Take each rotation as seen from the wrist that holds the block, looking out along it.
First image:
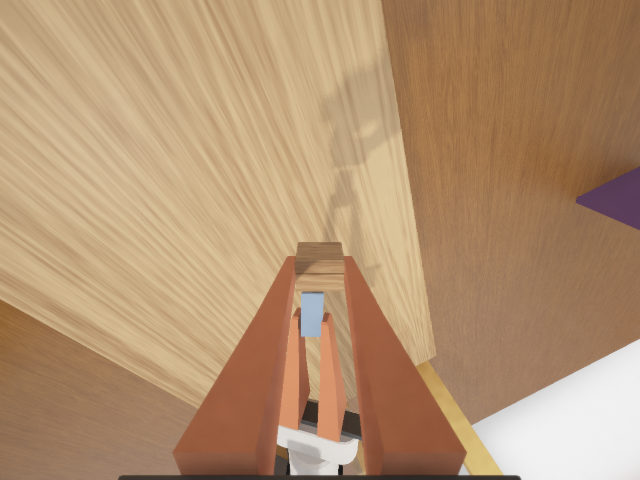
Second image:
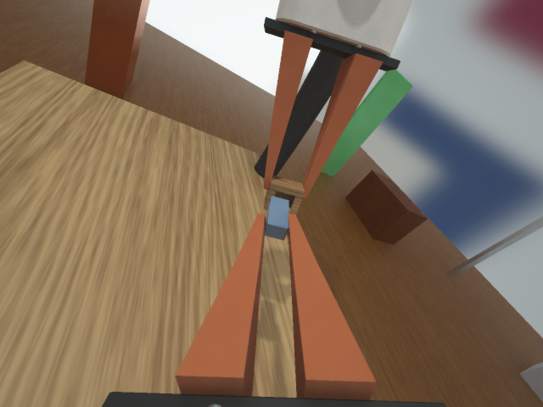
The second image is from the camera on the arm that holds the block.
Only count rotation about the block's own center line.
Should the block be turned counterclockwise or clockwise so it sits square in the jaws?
Counterclockwise

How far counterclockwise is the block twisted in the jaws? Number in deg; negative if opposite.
-15

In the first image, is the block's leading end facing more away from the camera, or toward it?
Toward

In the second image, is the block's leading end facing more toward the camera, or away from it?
Away
